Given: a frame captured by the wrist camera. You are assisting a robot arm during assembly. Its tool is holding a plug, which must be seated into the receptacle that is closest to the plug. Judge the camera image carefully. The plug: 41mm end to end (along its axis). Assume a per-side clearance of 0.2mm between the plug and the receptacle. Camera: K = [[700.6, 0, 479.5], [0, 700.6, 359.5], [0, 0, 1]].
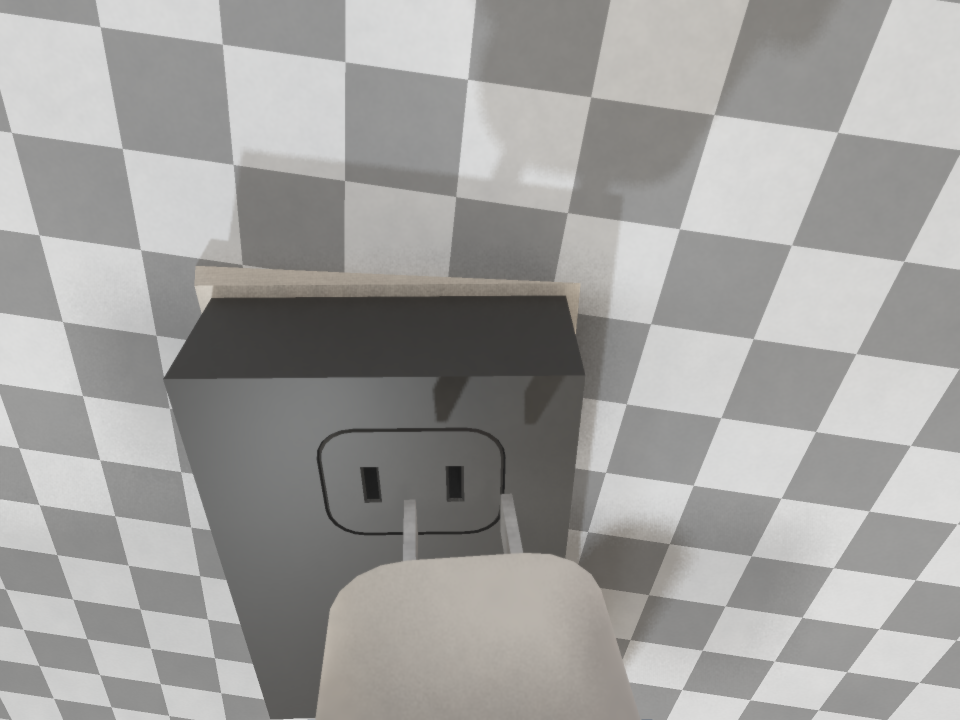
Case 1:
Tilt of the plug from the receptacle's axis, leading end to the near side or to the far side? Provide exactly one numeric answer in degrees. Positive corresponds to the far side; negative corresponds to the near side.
6

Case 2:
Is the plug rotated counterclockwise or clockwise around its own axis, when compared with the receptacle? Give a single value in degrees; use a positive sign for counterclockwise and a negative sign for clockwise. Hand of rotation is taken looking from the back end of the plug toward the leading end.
0

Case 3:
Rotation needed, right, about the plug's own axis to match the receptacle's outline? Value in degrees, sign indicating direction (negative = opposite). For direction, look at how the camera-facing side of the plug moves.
0

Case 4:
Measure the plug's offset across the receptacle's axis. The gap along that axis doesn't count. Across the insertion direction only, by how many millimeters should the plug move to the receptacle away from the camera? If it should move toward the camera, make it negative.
+6 mm

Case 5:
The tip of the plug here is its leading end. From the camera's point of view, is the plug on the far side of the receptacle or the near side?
The near side

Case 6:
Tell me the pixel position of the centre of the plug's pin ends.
[458, 513]

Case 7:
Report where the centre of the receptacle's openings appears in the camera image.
[413, 484]

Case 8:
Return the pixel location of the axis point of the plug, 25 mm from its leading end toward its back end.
[472, 676]

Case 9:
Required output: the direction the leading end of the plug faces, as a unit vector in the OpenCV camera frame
[-0.08, -0.48, 0.87]

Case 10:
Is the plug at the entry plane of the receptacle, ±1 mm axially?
no

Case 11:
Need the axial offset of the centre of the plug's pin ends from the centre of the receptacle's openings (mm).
11 mm

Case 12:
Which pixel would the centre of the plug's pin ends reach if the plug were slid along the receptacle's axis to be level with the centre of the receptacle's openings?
[459, 456]

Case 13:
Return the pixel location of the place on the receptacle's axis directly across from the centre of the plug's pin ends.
[408, 542]

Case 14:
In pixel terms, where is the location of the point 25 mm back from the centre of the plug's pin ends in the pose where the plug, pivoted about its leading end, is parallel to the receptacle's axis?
[457, 692]

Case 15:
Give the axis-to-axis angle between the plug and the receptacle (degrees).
7°
